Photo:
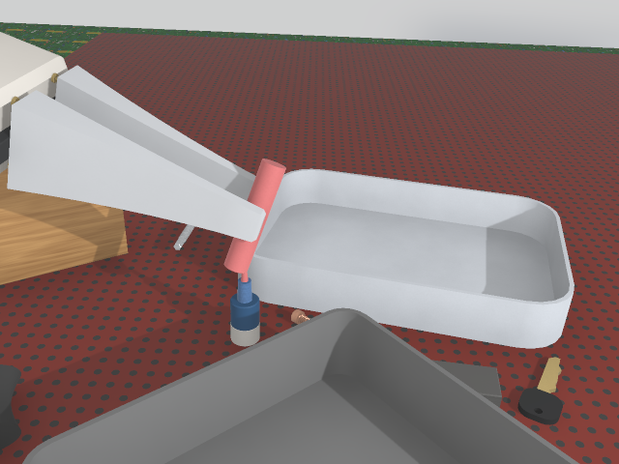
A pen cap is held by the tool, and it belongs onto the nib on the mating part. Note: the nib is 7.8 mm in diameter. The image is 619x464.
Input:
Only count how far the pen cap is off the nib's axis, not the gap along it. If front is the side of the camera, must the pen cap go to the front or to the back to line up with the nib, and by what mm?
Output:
To the back, 4.2 mm.
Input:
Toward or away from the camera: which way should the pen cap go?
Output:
Away from the camera
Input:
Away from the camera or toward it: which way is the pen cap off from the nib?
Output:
toward
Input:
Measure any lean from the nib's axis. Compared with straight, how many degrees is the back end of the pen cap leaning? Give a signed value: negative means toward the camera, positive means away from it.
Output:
+11°
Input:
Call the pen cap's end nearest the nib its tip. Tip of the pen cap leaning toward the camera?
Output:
Yes
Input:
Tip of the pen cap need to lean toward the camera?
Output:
No
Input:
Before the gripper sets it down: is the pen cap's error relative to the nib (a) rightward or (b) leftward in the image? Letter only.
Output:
b
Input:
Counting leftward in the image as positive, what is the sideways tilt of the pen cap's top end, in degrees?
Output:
-20°
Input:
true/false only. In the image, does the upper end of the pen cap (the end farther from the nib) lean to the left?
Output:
false
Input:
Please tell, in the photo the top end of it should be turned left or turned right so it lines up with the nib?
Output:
left
